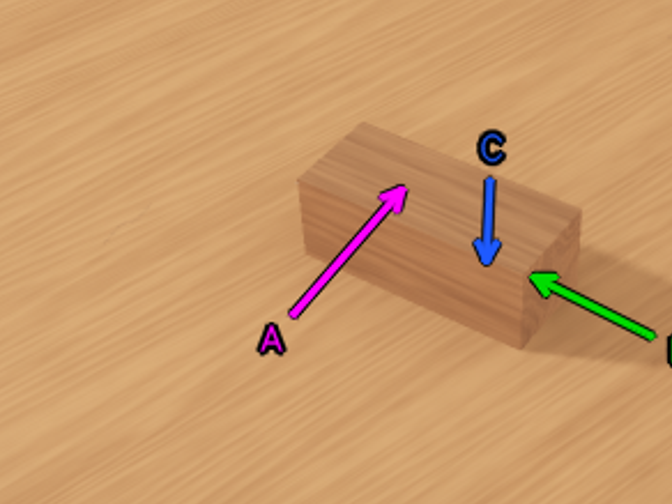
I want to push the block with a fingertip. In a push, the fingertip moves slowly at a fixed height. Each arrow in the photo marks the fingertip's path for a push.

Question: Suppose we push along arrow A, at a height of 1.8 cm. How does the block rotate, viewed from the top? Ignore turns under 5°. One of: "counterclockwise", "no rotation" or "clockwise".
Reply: clockwise
